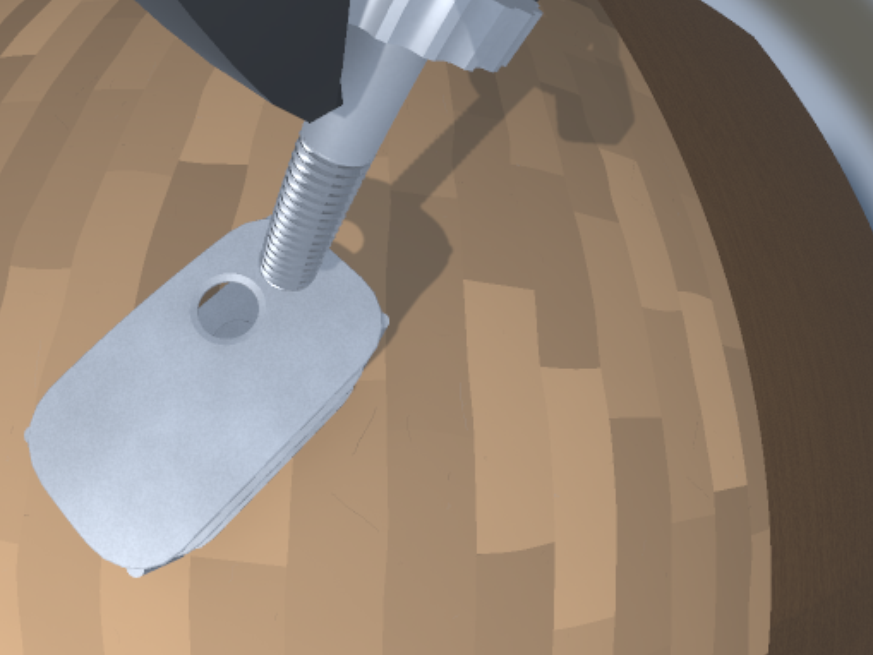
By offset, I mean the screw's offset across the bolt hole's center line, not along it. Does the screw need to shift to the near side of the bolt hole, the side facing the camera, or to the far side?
near

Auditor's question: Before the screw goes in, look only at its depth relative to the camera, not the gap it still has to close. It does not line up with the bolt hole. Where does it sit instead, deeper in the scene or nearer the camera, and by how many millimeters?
Deeper in the scene, 5.1 mm

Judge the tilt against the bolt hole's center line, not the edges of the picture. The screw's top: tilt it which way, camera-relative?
Toward the camera.

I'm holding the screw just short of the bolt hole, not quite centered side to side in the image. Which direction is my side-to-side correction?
Leftward.

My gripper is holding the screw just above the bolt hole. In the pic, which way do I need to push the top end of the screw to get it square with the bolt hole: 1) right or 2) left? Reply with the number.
2
